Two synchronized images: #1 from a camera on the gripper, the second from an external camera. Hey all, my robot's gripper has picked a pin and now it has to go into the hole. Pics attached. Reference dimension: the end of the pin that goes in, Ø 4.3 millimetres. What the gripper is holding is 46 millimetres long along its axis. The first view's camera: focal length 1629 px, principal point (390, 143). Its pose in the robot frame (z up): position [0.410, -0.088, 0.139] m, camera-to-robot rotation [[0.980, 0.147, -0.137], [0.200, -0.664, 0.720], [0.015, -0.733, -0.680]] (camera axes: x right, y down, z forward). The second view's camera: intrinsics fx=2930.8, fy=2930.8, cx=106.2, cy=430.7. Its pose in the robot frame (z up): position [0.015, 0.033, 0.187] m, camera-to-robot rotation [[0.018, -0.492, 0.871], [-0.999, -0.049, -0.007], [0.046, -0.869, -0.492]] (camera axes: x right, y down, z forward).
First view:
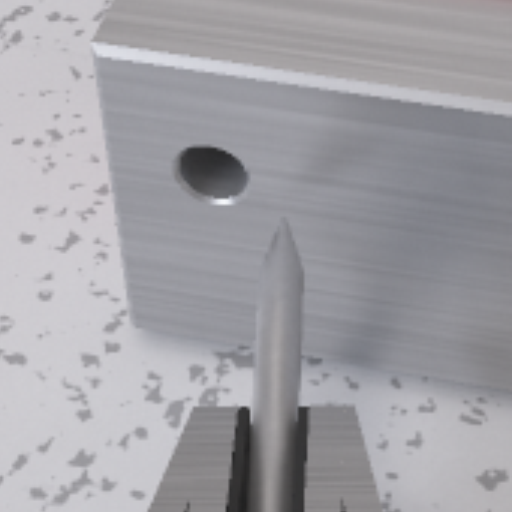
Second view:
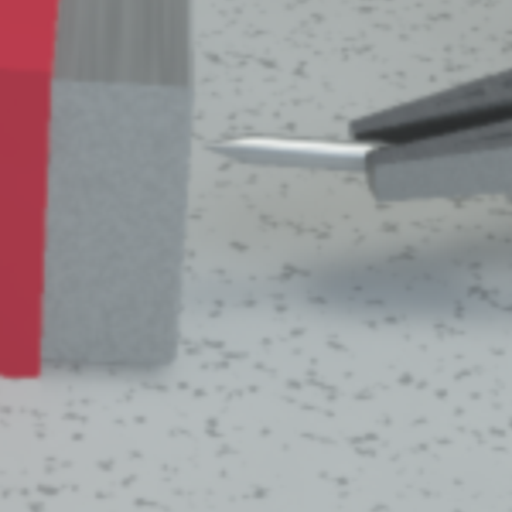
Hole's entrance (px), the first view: (211, 176)
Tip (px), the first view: (283, 218)
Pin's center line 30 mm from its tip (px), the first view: (271, 497)
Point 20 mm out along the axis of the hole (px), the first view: (149, 328)
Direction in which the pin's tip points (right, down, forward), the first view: [-0.01, -0.76, 0.65]
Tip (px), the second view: (202, 145)
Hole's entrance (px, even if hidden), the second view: (187, 154)
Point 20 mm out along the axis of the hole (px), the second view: (338, 161)
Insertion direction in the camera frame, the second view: [-1.00, -0.05, -0.01]
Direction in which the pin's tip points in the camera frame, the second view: [-0.97, -0.04, -0.25]
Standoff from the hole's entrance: 2 mm
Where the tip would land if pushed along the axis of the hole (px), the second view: (186, 144)
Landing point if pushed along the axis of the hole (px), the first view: (289, 202)
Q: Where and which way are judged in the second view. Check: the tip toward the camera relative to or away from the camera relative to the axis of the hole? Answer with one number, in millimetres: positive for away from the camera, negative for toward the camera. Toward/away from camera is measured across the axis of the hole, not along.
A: 8
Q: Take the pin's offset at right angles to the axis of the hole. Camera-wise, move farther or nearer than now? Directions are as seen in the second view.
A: Nearer
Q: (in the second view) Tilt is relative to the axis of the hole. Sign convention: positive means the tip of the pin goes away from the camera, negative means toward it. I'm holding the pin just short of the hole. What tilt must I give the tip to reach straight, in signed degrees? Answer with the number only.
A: 14
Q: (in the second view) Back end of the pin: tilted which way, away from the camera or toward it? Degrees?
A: Away from the camera, 14°
